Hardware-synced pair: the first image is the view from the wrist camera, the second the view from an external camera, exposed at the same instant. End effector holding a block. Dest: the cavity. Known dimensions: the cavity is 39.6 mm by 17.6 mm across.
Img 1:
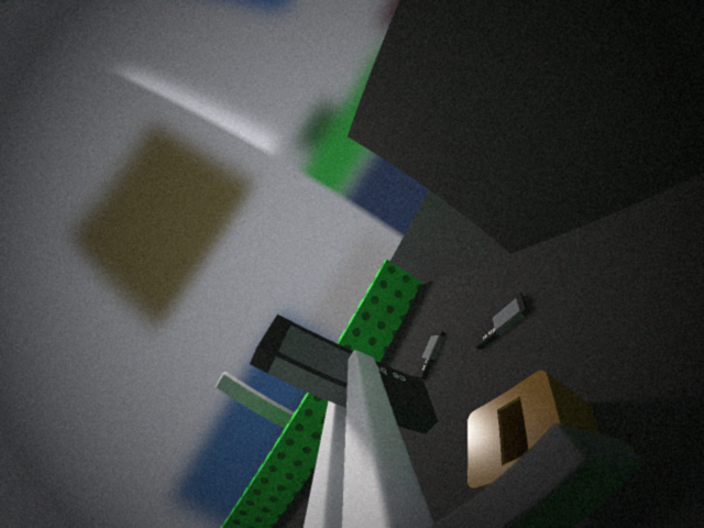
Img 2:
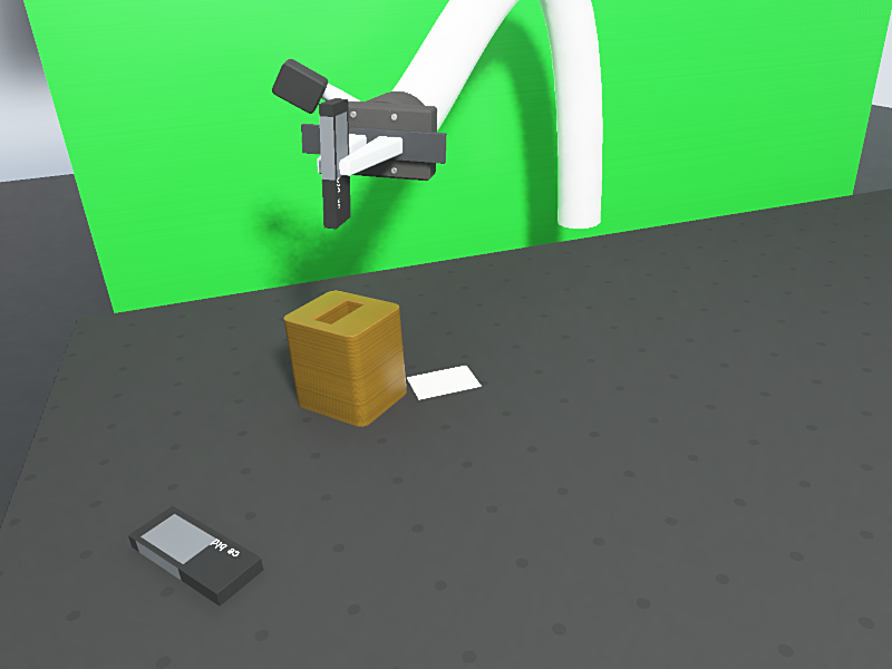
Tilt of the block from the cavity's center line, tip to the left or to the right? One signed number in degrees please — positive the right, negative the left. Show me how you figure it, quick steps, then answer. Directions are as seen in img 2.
Tip at [337, 222]
50 mm back along its center line: [335, 152]
If it were straight, that would be at [329, 152]
The difference has a component of 6.5 px to the right
At about 1.46 px/mm, that's 6.5 / 1.46 = 4.5 mm
Its back end leans asin(4.5 / 50) = 5° that way, so its tip points to the left
=> -5
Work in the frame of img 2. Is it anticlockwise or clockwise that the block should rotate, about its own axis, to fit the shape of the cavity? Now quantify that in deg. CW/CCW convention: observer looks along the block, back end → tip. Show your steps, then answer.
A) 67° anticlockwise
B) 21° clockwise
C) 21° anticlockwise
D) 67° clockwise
Across its tip, its midline runs from [331, 222] to [344, 223]
Matched to the cavity, that would run from [332, 221] to [342, 223]
So it's rolled about 21° anticlockwise
=> B
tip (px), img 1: [425, 405]
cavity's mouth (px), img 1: [512, 430]
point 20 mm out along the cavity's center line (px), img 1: [493, 422]
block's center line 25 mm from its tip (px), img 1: [382, 390]
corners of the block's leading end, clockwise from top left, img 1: [423, 380], [438, 421], [426, 434], [413, 393]
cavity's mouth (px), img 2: [339, 310]
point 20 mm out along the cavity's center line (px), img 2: [336, 286]
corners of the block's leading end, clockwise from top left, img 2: [323, 228], [338, 216], [350, 217], [336, 229]
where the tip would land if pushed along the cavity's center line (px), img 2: [348, 309]
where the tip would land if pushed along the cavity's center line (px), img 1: [506, 440]
